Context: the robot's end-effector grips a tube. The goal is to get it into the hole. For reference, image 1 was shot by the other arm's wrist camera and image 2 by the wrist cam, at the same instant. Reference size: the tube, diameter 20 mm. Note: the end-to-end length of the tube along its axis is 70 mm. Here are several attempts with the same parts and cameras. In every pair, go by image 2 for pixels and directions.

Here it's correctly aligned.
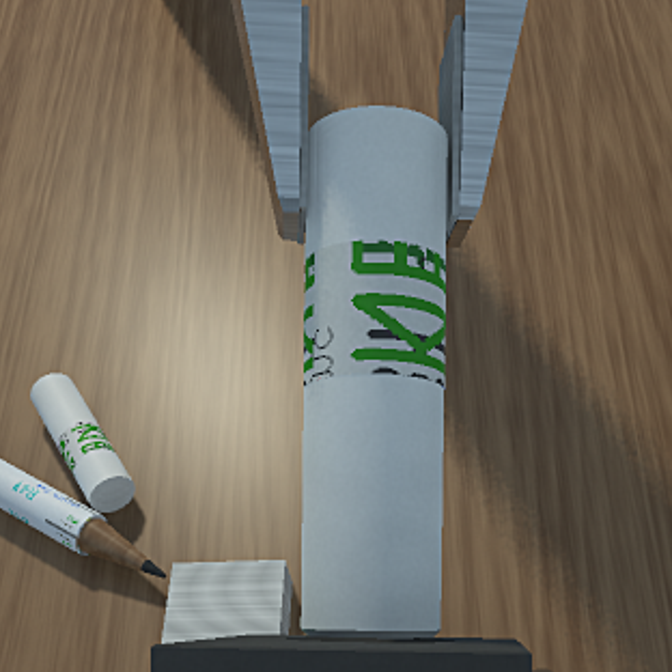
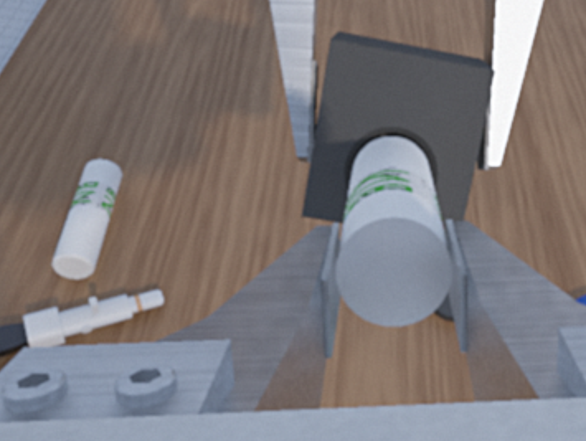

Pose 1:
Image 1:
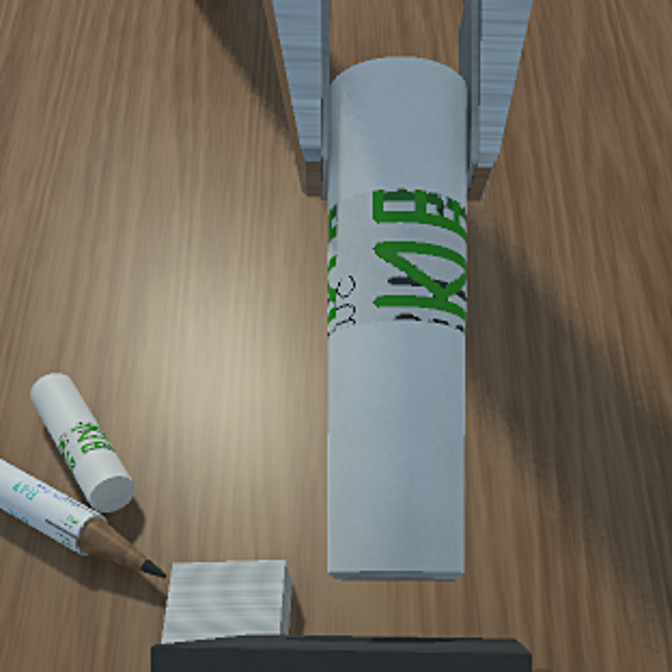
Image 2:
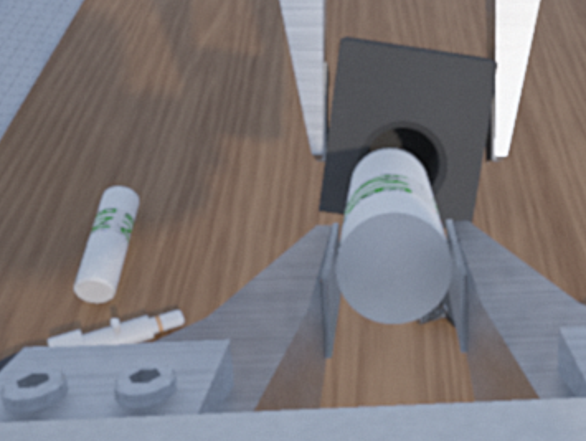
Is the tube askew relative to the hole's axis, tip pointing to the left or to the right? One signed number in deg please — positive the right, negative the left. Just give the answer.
-1
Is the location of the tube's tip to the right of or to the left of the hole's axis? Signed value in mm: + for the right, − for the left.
-3.7
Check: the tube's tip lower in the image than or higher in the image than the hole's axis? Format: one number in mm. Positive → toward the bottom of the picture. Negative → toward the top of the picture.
+3.8
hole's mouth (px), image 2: (402, 165)
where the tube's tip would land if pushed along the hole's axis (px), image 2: (389, 179)

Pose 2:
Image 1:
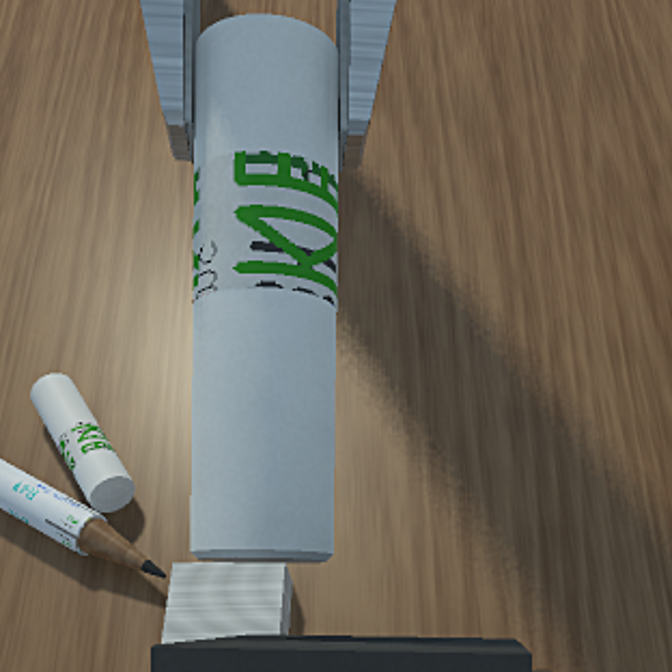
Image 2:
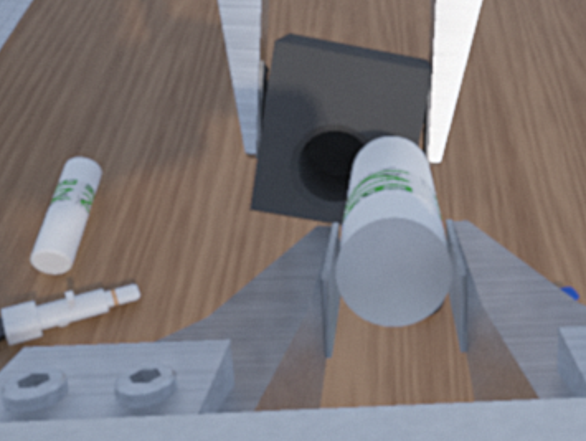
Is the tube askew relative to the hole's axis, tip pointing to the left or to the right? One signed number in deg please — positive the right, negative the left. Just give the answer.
0
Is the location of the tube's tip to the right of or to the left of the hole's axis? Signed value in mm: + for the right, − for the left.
+15.6
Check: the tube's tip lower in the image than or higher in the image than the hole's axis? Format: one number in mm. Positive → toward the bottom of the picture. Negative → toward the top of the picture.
-1.2
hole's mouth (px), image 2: (334, 168)
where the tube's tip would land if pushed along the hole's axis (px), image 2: (390, 163)
